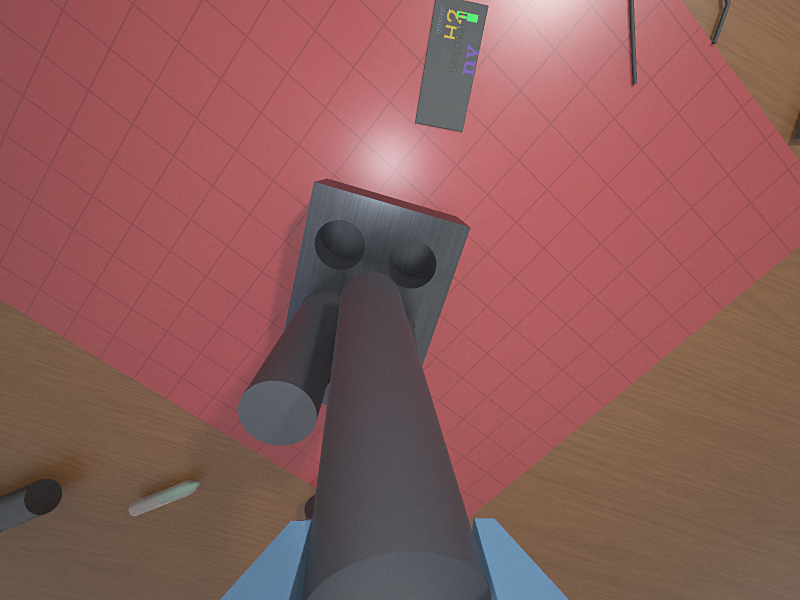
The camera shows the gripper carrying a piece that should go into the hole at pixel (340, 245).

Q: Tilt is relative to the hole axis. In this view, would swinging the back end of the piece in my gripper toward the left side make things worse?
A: No
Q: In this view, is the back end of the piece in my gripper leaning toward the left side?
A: No
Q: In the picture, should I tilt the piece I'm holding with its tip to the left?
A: No
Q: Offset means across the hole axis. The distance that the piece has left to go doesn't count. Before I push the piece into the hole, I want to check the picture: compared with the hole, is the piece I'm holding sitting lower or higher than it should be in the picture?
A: lower
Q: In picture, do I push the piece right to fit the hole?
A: No
